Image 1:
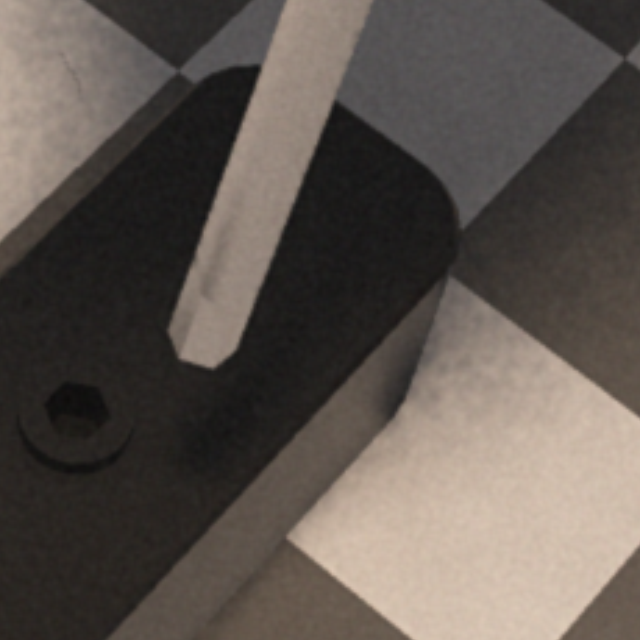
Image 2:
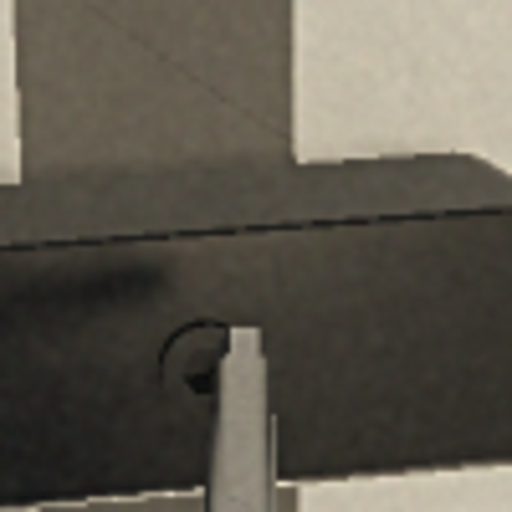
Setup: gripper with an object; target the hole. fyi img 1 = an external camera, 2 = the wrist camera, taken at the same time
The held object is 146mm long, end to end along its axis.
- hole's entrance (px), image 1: [76, 410]
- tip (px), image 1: [200, 342]
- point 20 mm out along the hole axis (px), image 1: [88, 319]
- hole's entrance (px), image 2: [207, 370]
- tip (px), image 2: [244, 350]
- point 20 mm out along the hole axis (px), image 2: [238, 422]
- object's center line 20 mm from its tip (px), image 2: [243, 411]
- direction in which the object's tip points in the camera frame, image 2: [0.05, -0.26, 0.96]
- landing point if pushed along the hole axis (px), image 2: [198, 280]
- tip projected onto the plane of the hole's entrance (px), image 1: [172, 477]
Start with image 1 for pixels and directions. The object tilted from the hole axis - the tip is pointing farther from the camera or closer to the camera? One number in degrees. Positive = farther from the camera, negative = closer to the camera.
-10
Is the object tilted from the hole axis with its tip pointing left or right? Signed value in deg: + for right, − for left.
-6
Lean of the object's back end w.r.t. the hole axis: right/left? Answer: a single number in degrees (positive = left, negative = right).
-6
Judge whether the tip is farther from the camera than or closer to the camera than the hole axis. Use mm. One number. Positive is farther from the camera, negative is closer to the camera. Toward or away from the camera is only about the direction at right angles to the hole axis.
-5.6
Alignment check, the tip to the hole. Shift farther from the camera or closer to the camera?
farther
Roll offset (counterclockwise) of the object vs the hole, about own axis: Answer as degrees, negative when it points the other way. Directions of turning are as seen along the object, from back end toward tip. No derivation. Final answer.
-3
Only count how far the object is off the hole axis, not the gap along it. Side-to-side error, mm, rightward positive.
10.8 mm
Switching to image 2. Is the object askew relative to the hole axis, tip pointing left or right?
right
